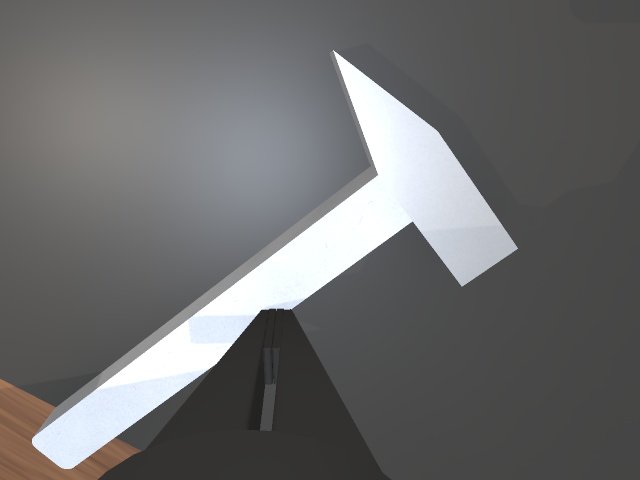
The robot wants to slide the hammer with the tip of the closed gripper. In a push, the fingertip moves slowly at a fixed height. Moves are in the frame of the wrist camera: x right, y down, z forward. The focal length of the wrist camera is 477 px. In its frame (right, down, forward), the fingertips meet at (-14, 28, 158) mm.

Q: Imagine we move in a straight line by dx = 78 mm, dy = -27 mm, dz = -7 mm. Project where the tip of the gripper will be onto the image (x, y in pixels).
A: (523, 241)

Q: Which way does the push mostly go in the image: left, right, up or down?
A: right

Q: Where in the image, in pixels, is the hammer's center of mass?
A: (397, 199)

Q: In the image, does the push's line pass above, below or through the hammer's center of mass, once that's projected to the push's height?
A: Below it

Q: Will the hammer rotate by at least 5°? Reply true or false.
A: true

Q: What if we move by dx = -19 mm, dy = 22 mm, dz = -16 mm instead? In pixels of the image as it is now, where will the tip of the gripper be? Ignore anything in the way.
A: (209, 407)

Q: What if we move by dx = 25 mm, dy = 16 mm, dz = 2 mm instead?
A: (351, 370)
